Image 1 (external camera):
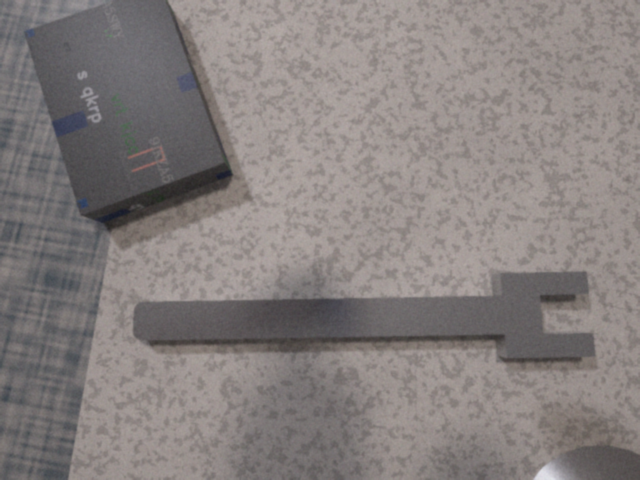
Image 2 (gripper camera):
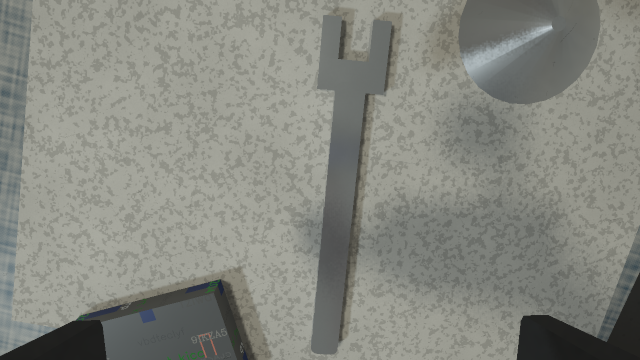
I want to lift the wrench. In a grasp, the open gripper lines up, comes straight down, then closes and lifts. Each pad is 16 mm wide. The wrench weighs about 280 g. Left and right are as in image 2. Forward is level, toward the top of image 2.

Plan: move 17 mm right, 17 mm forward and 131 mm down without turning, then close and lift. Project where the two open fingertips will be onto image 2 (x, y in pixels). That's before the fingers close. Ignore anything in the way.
(249, 175) and (435, 174)

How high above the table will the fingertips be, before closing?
16 mm

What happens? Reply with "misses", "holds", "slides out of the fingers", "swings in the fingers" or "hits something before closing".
misses

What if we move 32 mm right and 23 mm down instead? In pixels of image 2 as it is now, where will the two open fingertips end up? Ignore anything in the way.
(248, 302) and (584, 298)

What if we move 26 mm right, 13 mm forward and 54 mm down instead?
(244, 229) and (521, 227)

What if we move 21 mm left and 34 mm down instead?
(89, 287) and (404, 284)

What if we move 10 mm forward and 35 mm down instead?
(154, 255) and (470, 253)
